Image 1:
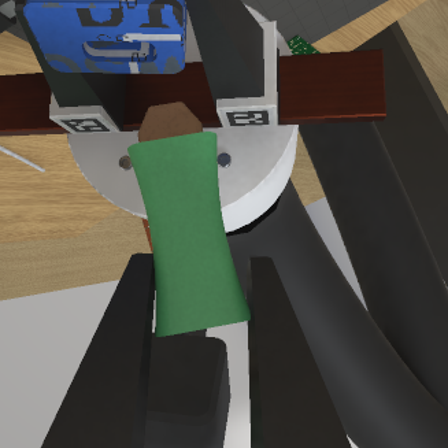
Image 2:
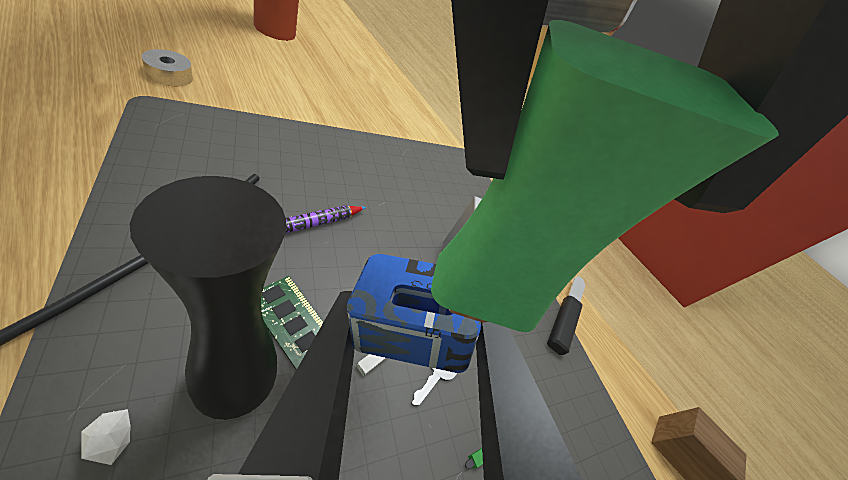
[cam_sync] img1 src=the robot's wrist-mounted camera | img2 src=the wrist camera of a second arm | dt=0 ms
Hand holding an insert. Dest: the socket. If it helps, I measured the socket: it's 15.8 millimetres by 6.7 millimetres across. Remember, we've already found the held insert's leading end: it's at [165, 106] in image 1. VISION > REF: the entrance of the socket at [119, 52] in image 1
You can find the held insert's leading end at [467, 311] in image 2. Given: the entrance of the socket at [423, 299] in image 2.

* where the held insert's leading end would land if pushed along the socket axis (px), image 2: [461, 335]
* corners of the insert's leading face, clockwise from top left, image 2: [450, 299], [486, 311], [485, 323], [448, 311]
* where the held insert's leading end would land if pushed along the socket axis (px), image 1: [167, 74]
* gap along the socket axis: 8.6 mm
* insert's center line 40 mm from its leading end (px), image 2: [595, 148]
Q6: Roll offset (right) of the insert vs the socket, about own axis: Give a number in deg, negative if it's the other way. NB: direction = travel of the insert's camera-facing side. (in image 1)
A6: 0.0
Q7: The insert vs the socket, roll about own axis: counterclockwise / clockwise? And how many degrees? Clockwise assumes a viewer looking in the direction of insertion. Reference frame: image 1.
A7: 0.0°
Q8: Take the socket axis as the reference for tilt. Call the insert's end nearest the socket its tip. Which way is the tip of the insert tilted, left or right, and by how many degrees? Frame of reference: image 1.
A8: Left, 12.7 degrees
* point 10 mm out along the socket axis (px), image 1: [115, 91]
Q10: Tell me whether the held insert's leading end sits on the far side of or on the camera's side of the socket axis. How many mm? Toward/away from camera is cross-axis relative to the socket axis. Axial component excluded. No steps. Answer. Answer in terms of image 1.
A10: far side, 6.0 mm
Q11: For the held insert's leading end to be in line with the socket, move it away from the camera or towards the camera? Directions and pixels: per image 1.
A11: towards
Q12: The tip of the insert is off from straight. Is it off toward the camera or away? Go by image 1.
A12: toward
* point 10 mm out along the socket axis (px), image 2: [426, 270]
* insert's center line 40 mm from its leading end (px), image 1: [196, 285]
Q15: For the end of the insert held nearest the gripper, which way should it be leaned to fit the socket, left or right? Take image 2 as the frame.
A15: left
